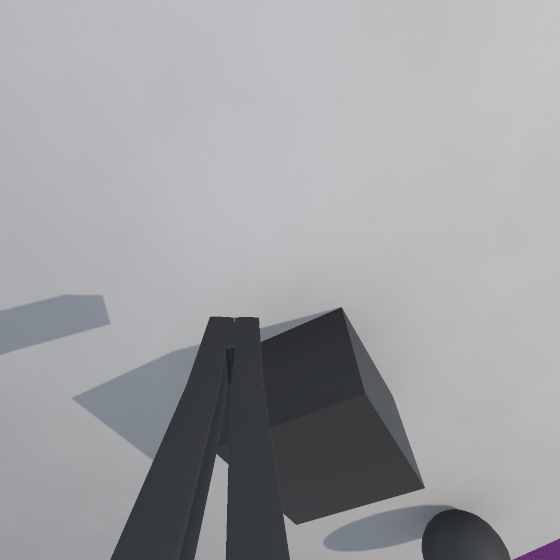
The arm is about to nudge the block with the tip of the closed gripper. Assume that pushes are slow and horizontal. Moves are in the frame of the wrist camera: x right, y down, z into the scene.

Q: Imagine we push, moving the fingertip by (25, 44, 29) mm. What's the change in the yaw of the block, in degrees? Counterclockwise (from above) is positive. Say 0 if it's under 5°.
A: 0

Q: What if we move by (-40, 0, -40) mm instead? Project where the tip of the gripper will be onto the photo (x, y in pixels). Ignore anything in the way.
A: (32, 363)

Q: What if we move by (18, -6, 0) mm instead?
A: (288, 318)

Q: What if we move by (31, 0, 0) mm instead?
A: (328, 335)

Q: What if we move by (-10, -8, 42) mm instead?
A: (223, 303)

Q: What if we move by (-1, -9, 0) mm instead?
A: (231, 307)

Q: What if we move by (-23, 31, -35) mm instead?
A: (121, 490)

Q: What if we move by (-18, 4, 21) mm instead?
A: (196, 338)
